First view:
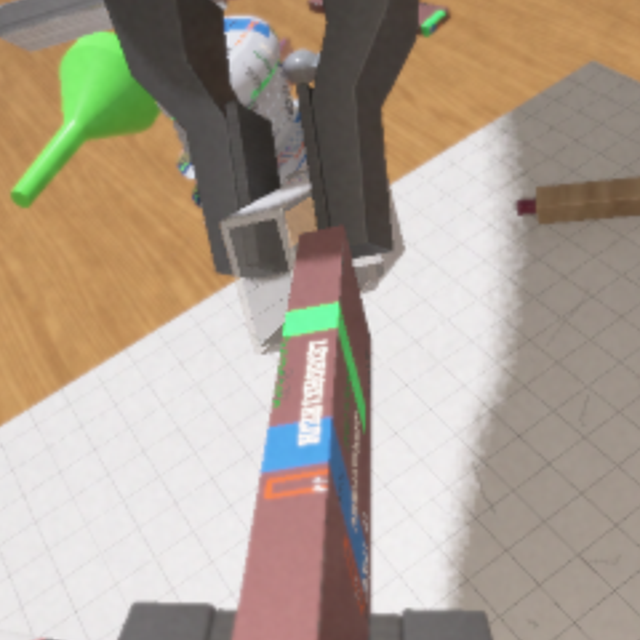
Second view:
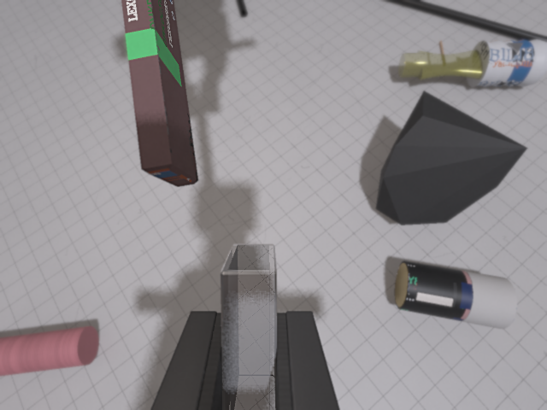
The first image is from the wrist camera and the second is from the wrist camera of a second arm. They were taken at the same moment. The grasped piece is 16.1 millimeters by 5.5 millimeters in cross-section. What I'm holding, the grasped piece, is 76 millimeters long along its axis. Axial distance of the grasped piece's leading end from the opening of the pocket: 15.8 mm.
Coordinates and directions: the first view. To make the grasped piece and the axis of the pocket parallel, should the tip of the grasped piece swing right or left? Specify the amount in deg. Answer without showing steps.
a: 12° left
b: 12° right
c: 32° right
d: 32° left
b
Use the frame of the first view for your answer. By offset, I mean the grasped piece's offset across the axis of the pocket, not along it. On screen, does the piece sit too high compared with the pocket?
Yes
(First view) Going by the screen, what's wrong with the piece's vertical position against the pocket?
It's high
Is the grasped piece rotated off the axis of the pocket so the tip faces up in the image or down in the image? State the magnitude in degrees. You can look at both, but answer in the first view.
Up, 11°
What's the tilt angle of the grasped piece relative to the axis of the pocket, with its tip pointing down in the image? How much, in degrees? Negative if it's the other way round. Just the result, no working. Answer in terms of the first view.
-11
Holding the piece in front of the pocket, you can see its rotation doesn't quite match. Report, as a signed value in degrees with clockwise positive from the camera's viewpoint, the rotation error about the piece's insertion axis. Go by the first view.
+3 degrees
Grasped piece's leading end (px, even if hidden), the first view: (336, 284)
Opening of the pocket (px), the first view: (267, 283)
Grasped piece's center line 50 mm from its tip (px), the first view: (316, 564)
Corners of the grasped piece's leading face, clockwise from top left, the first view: (308, 235), (338, 229), (363, 331), (334, 337)
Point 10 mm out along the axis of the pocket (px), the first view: (244, 302)
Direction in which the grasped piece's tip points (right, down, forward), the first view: [0.04, -0.40, 0.91]
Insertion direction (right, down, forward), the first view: [0.25, -0.22, 0.94]
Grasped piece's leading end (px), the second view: (173, 179)
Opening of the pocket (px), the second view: (251, 255)
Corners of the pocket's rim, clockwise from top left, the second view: (237, 244), (269, 244), (269, 269), (227, 269)
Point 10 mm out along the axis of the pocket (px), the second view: (251, 207)
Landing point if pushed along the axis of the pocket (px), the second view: (176, 257)
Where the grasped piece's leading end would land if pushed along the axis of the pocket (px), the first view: (364, 255)
